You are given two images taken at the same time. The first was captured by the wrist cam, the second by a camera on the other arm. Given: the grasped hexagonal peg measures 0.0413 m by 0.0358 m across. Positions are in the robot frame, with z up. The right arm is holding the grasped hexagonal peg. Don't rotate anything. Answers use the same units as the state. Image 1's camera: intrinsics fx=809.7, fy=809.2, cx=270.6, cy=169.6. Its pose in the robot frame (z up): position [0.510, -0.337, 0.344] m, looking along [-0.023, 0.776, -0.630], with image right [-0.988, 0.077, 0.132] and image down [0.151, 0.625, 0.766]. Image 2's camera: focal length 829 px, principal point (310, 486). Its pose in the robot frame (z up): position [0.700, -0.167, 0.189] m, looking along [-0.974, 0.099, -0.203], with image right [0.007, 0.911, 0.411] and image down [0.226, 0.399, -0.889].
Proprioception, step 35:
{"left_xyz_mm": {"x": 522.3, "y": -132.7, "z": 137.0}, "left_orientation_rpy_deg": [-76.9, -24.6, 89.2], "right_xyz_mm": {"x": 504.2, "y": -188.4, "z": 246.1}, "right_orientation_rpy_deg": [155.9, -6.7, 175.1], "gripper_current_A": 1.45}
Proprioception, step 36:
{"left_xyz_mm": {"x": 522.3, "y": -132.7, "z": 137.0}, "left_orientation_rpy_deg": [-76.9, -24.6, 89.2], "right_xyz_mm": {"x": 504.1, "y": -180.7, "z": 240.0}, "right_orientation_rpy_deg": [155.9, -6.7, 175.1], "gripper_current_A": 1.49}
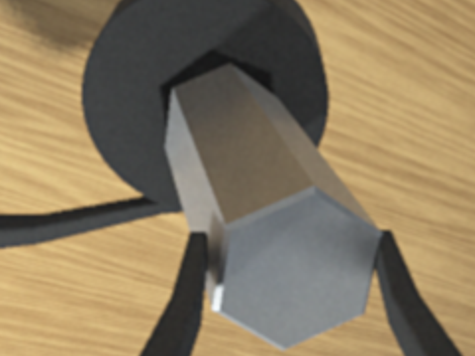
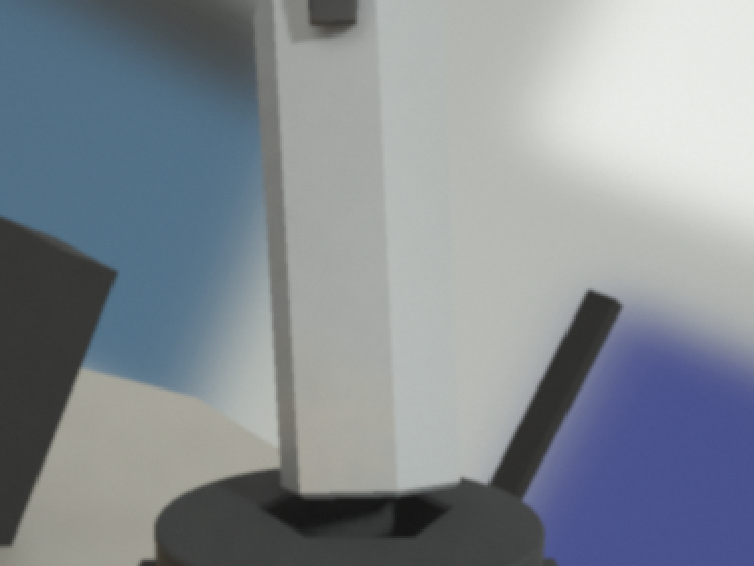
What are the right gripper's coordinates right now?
{"x": 504.1, "y": -180.7, "z": 240.0}

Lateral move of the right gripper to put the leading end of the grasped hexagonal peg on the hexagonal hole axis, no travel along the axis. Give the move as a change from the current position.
{"x": 0.1, "y": -2.5, "z": -1.2}
